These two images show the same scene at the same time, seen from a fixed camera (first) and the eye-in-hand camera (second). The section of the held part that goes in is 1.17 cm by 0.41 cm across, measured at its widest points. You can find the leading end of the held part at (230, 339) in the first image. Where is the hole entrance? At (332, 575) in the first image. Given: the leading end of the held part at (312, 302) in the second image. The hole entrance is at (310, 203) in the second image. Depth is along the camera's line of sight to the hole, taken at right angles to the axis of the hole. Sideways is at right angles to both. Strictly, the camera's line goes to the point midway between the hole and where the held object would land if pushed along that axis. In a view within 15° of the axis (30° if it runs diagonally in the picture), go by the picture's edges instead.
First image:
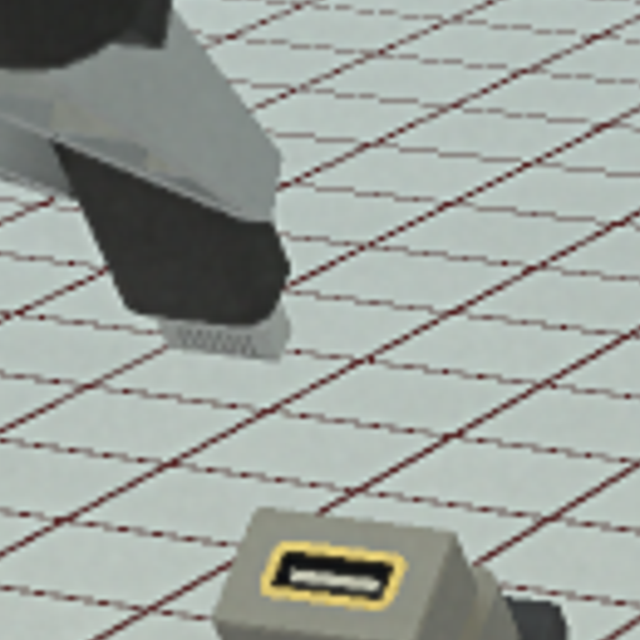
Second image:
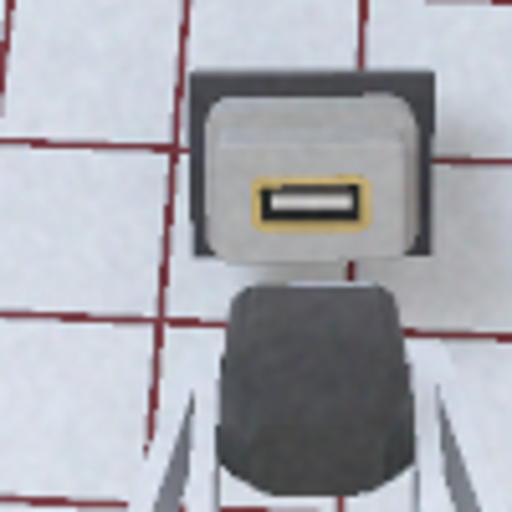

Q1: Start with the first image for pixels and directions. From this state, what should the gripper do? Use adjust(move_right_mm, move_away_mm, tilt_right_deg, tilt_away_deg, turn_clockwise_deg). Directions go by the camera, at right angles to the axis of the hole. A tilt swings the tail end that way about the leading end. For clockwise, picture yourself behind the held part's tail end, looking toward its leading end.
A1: adjust(-0.2, 0.0, 0, 0, 0)
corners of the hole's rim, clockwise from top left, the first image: (284, 549), (396, 564), (381, 601), (269, 586)
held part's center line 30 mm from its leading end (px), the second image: (315, 418)
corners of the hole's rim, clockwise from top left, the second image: (259, 185), (362, 184), (361, 222), (260, 223)
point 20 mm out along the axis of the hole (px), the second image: (310, 251)
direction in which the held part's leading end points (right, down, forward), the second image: [0.01, -0.33, 0.94]
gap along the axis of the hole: 38 mm
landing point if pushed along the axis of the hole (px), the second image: (312, 203)
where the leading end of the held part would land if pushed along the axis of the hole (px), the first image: (334, 574)
